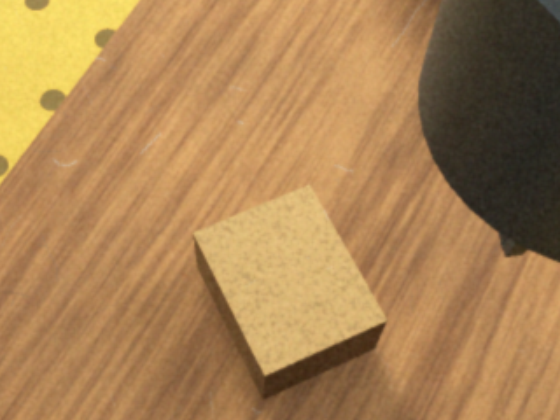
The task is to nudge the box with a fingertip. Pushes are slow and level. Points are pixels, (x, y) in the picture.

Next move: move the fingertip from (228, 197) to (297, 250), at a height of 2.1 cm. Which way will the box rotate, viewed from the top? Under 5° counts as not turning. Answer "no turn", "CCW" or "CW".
CW
